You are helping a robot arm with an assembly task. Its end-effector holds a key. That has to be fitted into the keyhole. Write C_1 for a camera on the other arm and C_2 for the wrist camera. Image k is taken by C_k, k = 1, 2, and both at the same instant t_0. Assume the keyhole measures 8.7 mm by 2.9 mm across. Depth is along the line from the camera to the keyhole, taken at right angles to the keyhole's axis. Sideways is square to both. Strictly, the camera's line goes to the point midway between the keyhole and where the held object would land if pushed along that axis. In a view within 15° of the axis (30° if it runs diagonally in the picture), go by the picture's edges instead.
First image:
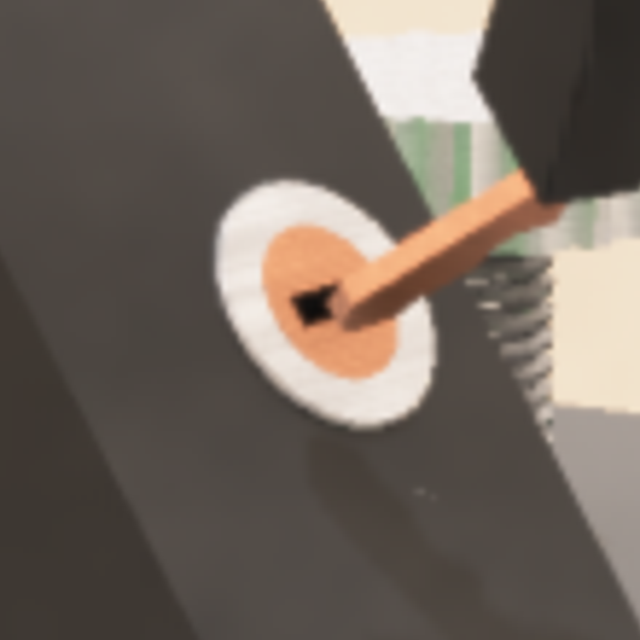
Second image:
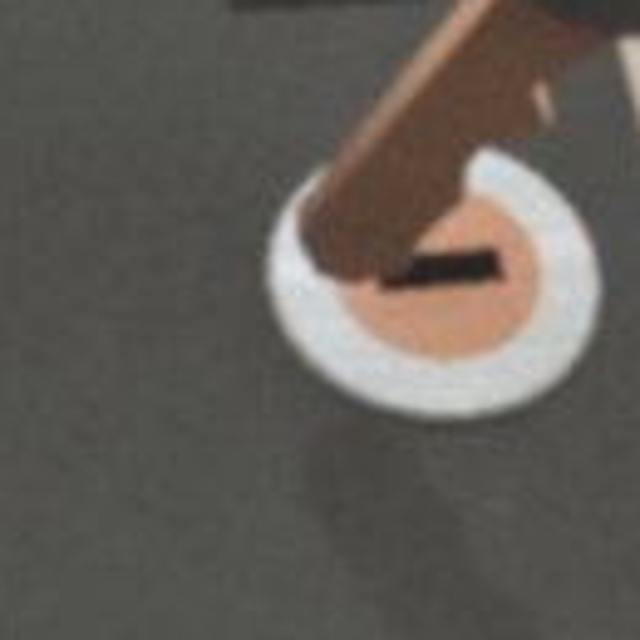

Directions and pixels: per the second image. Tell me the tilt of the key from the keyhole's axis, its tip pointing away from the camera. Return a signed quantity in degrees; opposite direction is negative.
-8

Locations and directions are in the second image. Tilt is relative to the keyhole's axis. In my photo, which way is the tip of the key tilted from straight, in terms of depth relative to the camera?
Toward the camera

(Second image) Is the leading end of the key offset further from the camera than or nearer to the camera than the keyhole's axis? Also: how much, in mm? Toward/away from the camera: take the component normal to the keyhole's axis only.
6 mm nearer

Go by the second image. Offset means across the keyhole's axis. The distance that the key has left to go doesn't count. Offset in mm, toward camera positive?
6 mm

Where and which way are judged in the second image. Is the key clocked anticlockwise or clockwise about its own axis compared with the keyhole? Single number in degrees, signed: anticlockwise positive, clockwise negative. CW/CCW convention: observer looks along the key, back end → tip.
-11
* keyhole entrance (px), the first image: [331, 302]
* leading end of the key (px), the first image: [340, 318]
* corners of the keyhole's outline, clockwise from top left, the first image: [287, 296], [357, 276], [374, 307], [303, 328]
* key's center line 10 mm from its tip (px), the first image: [441, 256]
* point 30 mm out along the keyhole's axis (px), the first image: [561, 128]
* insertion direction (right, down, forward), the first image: [-0.66, 0.30, 0.69]
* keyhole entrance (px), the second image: [439, 269]
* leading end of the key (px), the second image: [334, 266]
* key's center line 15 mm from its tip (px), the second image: [455, 128]
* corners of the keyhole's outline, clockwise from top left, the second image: [370, 256], [498, 245], [507, 282], [378, 294]
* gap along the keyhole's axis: 8 mm
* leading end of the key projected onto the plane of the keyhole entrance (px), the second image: [325, 327]
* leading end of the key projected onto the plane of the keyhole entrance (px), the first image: [284, 360]

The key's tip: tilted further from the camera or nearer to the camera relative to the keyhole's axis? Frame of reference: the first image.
nearer

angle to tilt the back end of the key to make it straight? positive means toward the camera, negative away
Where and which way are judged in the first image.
+21°
